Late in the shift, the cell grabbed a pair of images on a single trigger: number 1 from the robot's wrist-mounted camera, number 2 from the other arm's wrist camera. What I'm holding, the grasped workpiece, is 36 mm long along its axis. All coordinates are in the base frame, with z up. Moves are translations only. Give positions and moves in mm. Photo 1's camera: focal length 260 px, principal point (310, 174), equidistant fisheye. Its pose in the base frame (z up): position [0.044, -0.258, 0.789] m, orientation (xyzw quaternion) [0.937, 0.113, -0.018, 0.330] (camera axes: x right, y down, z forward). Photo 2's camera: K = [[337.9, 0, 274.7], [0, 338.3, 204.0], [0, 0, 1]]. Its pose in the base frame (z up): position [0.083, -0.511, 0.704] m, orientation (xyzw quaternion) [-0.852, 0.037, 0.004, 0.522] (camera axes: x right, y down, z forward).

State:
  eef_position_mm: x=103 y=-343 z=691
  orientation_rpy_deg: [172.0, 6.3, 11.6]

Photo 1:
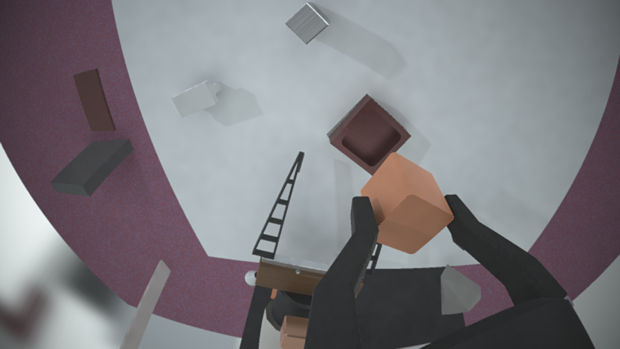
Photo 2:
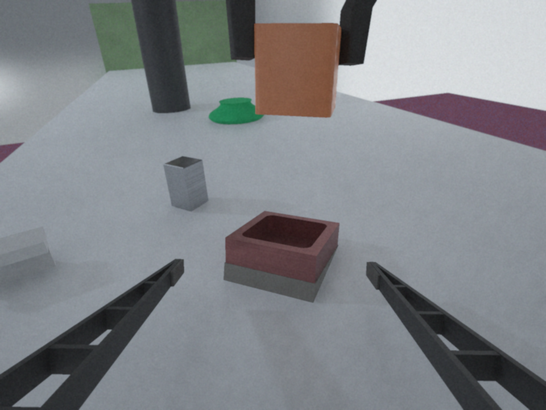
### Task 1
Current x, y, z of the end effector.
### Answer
x=103 y=-343 z=691

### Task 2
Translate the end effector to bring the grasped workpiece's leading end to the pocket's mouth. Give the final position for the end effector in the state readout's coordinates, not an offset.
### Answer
x=95 y=-351 z=629
